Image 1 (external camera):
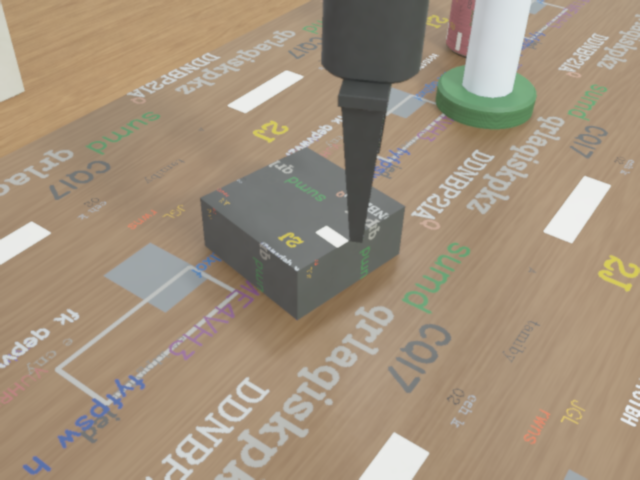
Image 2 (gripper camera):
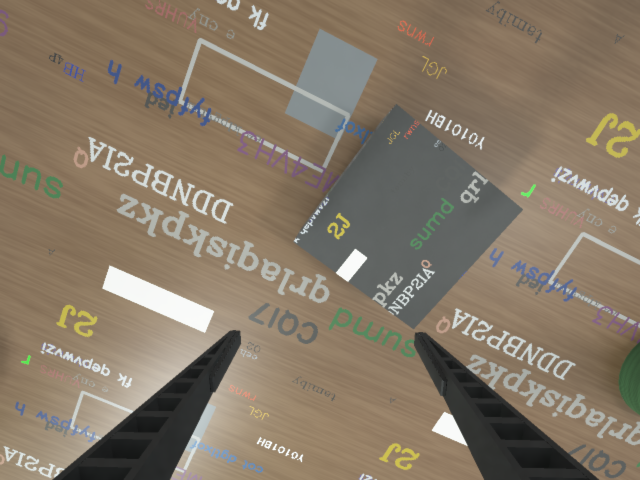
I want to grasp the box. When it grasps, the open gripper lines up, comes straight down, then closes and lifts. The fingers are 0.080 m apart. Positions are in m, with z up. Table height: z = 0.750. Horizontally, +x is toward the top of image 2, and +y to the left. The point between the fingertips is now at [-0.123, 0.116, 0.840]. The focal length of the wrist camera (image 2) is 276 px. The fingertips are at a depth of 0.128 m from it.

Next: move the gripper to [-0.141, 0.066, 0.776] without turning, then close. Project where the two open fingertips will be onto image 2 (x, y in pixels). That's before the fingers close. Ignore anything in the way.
[341, 310] and [456, 311]

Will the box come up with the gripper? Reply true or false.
false
